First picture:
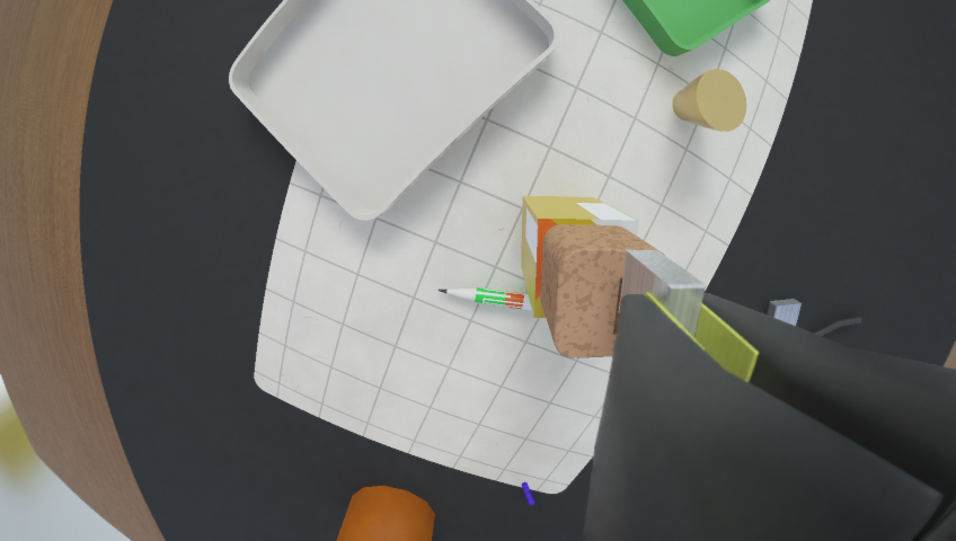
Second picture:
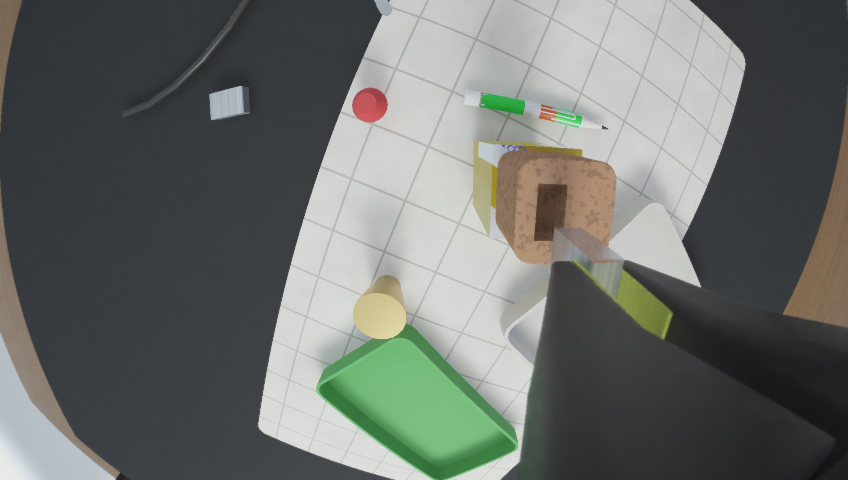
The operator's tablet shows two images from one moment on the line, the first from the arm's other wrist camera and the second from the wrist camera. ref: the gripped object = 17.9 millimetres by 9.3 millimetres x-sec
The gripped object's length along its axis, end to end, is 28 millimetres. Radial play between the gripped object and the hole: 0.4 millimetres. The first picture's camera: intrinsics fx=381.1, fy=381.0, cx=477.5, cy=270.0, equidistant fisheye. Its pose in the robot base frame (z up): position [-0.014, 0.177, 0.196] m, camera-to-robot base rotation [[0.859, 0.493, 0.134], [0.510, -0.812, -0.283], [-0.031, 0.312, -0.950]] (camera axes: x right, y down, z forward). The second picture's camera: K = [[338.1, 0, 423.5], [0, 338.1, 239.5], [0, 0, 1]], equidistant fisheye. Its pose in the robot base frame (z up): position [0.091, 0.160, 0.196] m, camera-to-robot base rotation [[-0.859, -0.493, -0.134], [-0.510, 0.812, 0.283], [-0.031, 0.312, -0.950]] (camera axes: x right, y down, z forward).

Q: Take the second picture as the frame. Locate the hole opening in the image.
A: (550, 213)

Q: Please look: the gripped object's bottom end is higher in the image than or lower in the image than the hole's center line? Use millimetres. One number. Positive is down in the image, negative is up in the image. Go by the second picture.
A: 11

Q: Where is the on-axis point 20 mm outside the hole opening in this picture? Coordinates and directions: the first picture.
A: (656, 337)

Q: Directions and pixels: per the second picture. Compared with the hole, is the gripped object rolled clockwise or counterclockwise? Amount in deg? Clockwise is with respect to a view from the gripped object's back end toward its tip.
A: 0°

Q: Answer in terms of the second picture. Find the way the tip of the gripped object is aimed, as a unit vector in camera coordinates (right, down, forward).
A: [0.03, -0.31, 0.95]

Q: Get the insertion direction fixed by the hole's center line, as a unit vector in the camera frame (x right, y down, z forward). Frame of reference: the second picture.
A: [0.03, -0.31, 0.95]

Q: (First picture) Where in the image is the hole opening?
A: (631, 306)

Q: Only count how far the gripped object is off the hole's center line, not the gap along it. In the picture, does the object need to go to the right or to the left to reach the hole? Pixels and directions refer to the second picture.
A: It needs to go to the left.

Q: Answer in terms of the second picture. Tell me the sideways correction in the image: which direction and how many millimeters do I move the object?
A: Left, 3 mm

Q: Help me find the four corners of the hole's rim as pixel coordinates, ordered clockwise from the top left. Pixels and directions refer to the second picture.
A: (538, 183), (567, 184), (562, 240), (533, 240)

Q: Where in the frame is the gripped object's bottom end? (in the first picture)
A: (637, 281)

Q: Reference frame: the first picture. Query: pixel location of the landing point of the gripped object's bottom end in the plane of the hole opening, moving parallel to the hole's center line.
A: (627, 271)

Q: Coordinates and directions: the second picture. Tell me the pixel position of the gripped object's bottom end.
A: (564, 254)

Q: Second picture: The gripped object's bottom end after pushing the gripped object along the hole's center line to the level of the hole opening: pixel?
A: (555, 246)

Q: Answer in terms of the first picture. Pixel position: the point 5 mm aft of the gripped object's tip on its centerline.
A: (643, 287)

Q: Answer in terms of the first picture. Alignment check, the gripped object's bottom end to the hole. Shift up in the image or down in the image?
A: down
